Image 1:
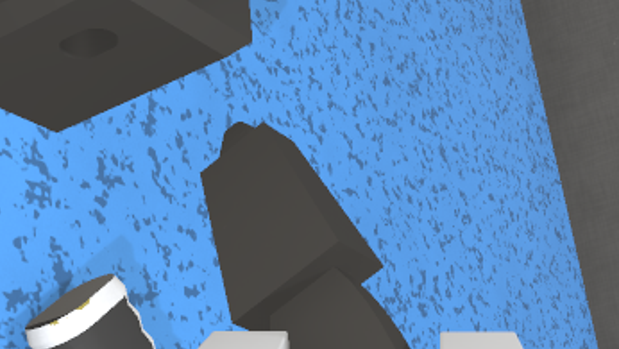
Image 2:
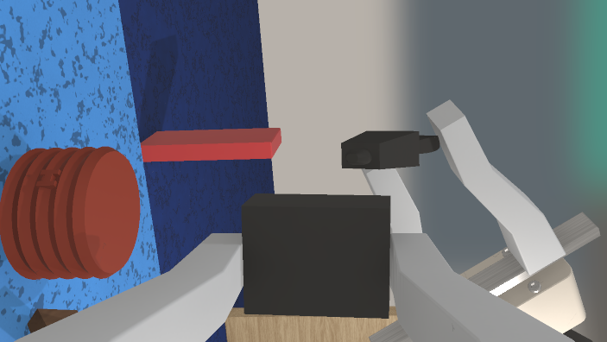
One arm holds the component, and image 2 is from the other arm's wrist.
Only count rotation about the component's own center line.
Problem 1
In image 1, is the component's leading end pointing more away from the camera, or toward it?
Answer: Away
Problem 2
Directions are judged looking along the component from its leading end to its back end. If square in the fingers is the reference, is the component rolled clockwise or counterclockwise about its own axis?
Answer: Clockwise
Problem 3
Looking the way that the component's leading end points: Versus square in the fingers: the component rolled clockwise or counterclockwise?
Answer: Counterclockwise
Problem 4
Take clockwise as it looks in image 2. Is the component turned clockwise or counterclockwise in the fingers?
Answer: Clockwise
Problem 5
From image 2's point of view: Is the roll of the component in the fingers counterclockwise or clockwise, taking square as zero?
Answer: Clockwise
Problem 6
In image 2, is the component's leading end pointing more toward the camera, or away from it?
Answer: Toward
